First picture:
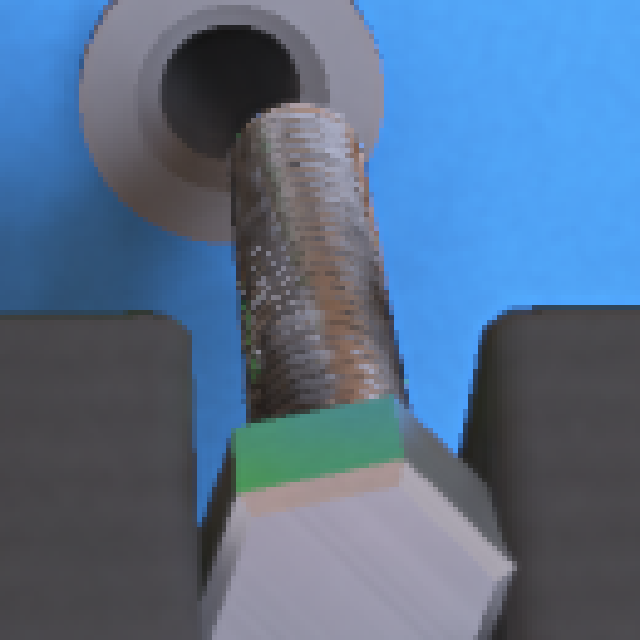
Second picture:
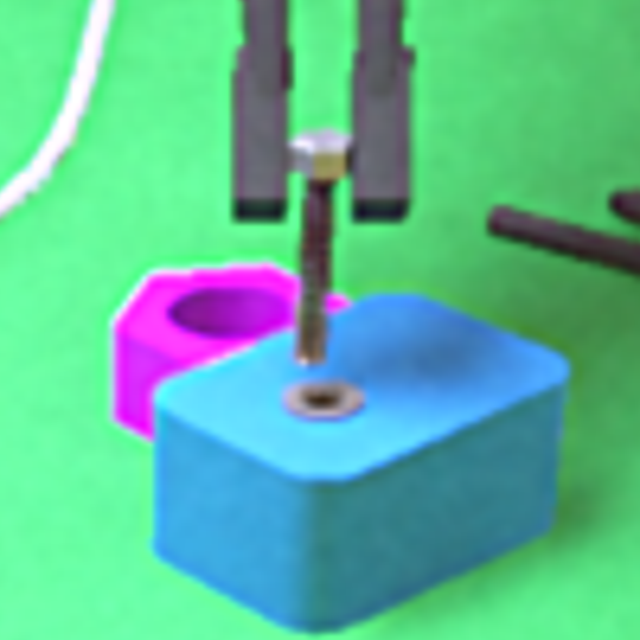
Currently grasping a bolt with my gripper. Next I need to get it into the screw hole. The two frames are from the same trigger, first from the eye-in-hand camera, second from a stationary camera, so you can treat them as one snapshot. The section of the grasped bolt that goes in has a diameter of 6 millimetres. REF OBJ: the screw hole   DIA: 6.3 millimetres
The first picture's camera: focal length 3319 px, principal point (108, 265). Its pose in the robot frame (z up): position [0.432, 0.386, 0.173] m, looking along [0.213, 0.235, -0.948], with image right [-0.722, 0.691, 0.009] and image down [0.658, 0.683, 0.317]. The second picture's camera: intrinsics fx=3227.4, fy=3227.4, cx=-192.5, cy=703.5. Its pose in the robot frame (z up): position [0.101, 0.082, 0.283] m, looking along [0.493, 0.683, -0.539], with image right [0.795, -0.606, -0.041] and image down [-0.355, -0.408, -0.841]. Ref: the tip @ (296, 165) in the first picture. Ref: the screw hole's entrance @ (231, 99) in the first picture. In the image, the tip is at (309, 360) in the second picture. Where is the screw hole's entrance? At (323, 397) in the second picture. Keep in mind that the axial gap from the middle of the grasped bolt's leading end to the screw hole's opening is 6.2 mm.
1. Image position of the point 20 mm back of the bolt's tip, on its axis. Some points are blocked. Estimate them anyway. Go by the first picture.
(321, 365)
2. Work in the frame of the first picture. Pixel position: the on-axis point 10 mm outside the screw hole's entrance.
(242, 164)
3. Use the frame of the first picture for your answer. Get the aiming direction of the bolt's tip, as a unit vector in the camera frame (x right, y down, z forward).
[0.01, -0.40, 0.92]
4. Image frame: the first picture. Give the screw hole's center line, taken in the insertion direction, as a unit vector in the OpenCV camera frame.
[-0.01, -0.32, 0.95]
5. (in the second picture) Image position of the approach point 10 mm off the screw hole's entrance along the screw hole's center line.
(325, 343)
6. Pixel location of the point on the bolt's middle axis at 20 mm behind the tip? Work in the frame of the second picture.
(316, 246)
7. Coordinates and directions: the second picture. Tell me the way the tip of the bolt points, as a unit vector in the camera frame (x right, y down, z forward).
[0.02, 0.88, 0.47]
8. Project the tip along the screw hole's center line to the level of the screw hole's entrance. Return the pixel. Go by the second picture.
(307, 394)
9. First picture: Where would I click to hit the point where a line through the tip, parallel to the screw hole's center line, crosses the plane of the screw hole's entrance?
(287, 124)
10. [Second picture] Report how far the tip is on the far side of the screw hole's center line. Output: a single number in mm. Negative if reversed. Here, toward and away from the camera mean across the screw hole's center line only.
1
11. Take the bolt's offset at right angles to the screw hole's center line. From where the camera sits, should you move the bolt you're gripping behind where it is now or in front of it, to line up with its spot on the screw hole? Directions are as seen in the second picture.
In front
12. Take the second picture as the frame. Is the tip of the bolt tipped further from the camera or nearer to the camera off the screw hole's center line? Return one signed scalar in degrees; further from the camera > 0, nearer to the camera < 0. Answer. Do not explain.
-5.1
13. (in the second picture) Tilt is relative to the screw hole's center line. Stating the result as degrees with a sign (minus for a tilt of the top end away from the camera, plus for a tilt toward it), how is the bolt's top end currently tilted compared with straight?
-5.1°
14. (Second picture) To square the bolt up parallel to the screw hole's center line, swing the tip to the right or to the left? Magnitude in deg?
0.6 deg right
